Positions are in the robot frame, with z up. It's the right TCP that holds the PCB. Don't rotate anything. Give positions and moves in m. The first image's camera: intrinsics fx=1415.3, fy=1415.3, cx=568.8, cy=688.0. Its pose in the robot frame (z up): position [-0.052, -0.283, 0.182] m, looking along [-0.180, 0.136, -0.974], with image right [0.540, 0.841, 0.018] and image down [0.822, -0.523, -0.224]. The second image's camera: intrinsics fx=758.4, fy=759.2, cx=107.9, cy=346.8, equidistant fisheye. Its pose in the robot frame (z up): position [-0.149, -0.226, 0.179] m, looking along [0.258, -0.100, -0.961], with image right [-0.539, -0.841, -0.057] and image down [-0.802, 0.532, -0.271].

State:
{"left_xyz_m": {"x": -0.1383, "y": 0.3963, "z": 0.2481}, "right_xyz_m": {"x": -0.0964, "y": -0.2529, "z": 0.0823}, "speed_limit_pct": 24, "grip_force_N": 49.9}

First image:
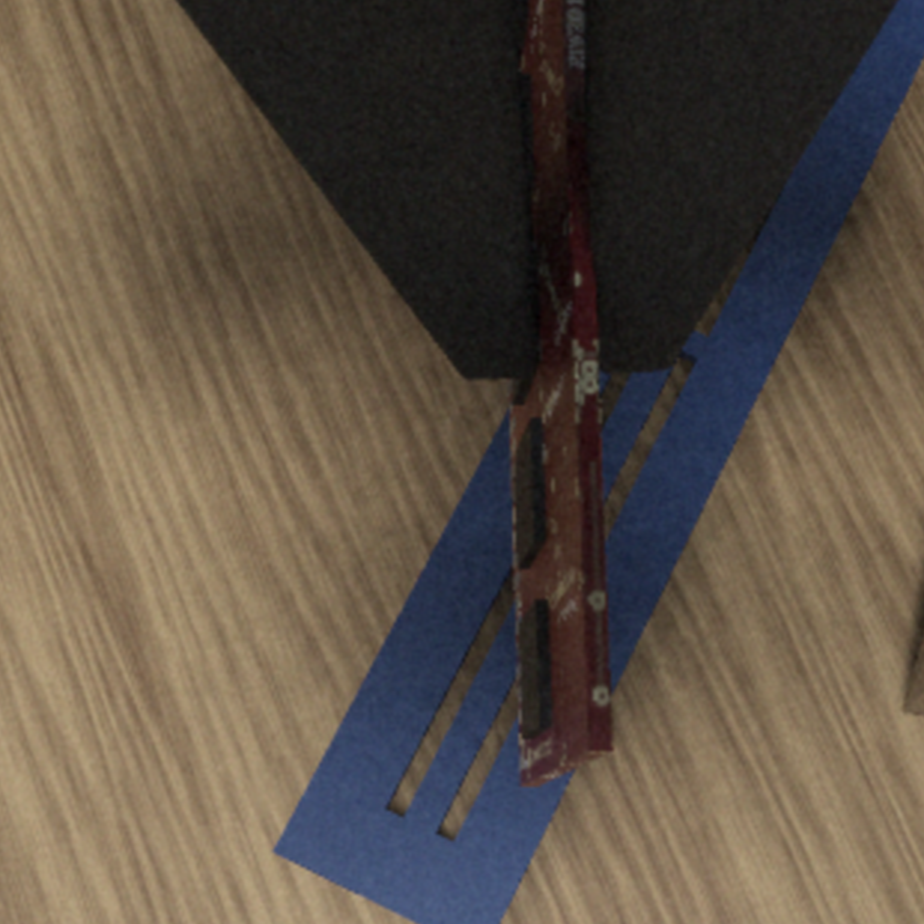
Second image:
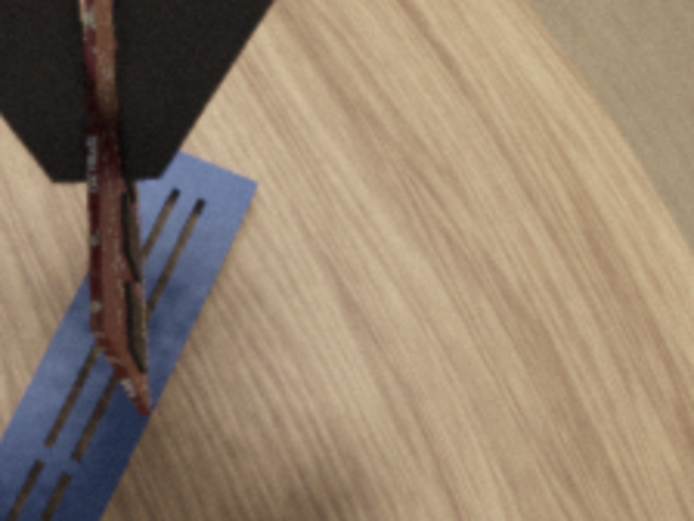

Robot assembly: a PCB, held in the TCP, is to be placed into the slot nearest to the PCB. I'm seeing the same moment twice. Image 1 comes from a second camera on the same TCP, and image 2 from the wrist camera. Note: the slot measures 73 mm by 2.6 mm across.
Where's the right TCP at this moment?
{"x": -0.0964, "y": -0.2529, "z": 0.0823}

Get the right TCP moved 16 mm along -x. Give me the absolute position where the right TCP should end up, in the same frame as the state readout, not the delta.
{"x": -0.1124, "y": -0.2529, "z": 0.0823}
